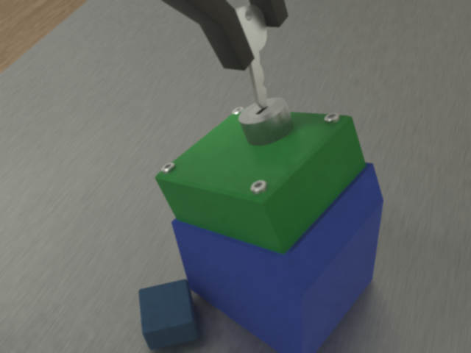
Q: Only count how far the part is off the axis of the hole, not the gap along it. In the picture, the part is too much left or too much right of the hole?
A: Too much right

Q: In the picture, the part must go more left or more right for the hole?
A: More left

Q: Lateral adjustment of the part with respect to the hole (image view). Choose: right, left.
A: Left

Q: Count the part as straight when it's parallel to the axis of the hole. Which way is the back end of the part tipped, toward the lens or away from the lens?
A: Away from the lens

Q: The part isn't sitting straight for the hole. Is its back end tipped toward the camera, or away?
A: Away

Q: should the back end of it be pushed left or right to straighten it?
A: left

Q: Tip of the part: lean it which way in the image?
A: Right

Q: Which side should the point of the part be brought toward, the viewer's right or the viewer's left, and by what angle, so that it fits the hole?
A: The viewer's right, 10°
